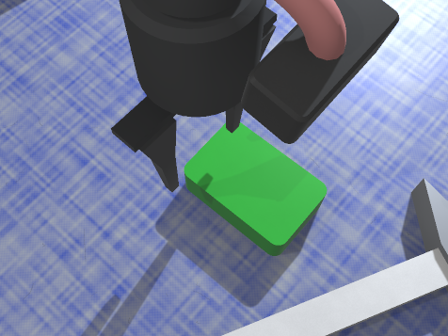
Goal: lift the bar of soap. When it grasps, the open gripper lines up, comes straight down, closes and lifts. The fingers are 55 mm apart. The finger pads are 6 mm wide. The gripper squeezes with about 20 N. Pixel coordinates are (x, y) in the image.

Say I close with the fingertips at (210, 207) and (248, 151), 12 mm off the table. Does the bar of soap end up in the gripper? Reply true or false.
false
